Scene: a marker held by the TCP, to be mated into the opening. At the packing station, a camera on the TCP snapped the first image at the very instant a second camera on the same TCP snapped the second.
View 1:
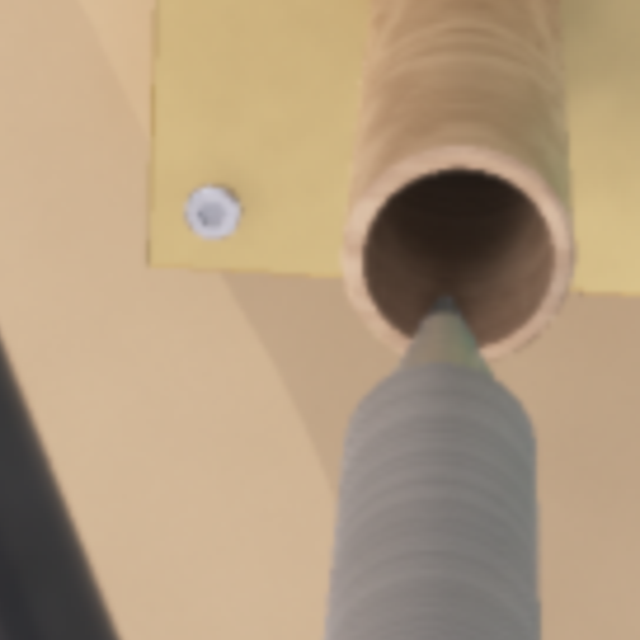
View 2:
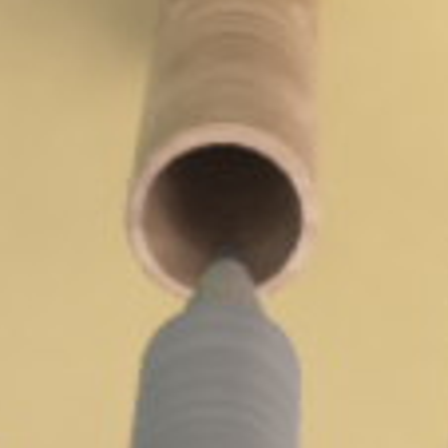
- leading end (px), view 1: x=445, y=303
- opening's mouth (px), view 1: x=458, y=260
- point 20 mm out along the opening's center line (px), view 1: x=455, y=377
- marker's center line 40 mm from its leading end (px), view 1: x=434, y=578
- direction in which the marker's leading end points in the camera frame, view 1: [0.09, -0.49, 0.87]
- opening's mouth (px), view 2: x=221, y=219
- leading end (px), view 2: x=228, y=251
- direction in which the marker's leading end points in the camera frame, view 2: [0.09, -0.49, 0.87]
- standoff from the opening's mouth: 7 mm
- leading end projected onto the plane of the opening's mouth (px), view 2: x=231, y=217
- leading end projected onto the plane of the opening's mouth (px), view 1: x=446, y=263

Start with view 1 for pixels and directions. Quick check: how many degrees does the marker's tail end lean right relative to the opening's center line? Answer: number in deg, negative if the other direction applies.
0

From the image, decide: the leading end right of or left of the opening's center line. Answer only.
left

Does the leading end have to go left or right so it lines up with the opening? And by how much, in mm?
right, 1 mm

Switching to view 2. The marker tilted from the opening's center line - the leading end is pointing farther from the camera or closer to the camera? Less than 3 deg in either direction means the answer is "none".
none

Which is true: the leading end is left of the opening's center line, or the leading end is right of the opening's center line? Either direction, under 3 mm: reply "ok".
ok
